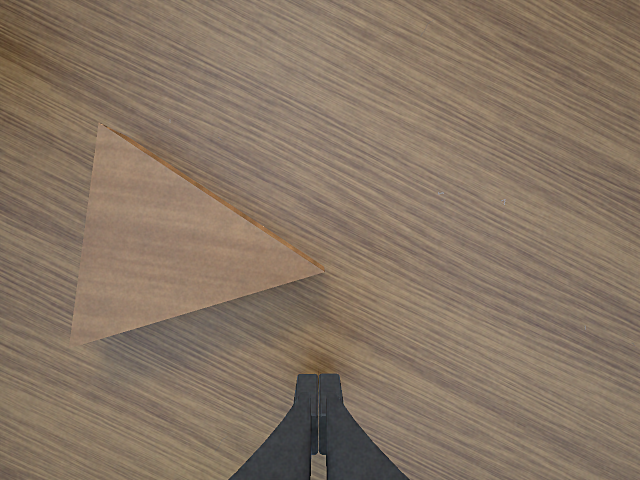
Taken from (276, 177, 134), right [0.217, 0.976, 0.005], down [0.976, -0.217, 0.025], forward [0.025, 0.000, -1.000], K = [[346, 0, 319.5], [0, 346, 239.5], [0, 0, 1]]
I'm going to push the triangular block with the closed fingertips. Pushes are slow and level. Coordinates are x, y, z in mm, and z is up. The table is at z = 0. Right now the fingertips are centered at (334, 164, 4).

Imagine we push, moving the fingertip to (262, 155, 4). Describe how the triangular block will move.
It slides, and turns counterclockwise by about 40° (seen from above).

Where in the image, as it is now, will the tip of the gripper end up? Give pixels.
(252, 208)

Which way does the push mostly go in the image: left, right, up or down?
up

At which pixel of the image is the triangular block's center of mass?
(175, 247)

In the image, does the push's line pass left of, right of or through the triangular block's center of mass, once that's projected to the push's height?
Right of it
